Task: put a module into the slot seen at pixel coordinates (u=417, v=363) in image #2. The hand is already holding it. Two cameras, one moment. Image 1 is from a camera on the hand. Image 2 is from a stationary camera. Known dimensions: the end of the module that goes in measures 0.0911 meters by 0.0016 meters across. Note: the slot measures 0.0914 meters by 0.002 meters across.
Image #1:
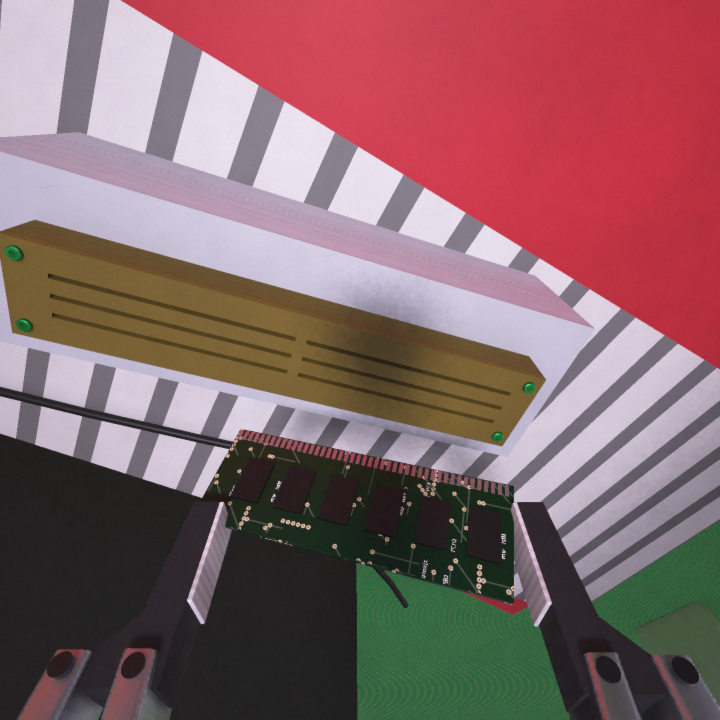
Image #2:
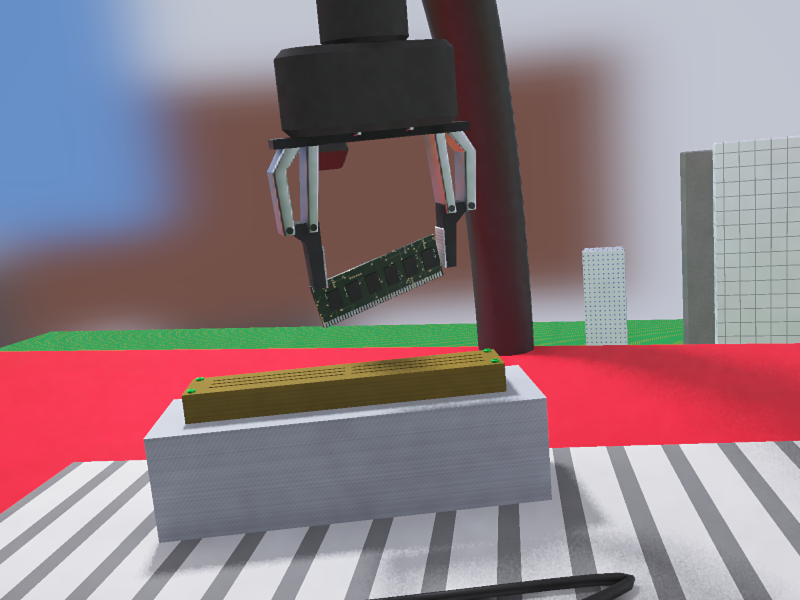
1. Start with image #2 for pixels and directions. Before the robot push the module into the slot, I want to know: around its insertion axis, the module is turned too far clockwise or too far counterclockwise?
Too far counterclockwise
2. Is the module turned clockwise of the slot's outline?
No.
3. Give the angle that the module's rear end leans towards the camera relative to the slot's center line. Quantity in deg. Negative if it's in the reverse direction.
19
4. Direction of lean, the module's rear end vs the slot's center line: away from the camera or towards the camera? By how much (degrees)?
towards, 19 degrees
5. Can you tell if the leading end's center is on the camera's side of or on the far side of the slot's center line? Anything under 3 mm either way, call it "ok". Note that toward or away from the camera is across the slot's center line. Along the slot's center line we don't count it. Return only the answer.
ok
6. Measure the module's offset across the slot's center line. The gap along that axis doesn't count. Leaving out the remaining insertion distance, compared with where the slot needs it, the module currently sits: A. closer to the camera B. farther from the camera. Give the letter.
A
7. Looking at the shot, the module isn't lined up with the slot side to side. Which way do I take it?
Right
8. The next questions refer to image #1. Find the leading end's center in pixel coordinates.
(367, 456)
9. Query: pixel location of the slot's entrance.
(406, 384)
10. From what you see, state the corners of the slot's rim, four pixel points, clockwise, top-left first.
(307, 357), (498, 405), (496, 409), (306, 361)
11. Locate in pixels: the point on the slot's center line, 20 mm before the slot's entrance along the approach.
(412, 414)
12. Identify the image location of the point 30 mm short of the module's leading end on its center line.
(341, 549)
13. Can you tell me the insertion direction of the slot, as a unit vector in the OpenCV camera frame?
[-0.01, -0.52, 0.85]
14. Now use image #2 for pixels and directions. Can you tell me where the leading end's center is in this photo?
(385, 301)
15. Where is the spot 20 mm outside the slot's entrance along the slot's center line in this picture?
(415, 335)
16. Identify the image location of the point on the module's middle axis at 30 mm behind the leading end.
(373, 262)
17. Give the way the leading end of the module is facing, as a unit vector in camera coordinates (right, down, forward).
[0.24, 0.84, 0.48]
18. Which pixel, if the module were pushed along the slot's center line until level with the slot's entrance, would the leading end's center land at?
(390, 366)
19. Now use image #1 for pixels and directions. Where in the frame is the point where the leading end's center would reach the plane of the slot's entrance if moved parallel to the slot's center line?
(364, 377)
